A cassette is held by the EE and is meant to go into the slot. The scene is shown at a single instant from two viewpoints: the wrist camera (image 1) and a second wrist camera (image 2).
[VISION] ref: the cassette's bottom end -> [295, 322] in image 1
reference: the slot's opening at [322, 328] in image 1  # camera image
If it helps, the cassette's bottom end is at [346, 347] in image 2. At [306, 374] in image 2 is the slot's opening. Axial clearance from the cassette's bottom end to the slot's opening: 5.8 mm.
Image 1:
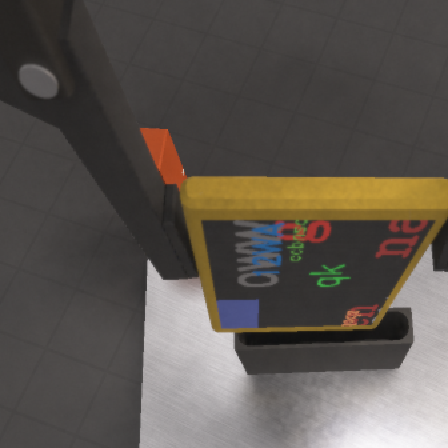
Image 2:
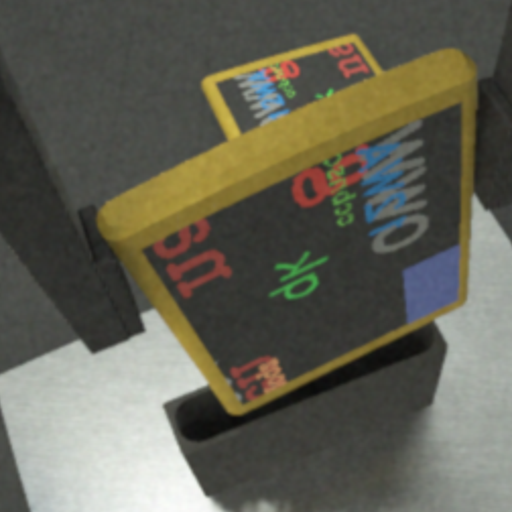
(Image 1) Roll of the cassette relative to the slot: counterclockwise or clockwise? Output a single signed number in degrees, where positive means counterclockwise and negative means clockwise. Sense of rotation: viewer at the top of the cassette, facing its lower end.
2

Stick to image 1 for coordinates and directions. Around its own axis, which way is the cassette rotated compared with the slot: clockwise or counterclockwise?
Counterclockwise

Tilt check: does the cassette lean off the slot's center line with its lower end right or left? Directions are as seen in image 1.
Left

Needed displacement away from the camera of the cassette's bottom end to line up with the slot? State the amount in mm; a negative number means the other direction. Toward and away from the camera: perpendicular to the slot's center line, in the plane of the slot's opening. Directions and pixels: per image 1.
-0.4

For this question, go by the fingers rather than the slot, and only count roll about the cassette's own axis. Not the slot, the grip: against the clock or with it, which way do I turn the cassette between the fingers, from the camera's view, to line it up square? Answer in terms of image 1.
with

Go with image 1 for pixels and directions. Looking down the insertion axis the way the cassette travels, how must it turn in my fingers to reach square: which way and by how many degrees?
Clockwise, 3 degrees
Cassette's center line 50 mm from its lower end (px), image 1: [312, 240]
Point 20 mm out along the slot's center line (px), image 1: [323, 304]
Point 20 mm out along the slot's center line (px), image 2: [302, 328]
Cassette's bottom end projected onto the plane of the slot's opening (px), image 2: [346, 360]
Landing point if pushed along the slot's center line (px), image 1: [296, 328]
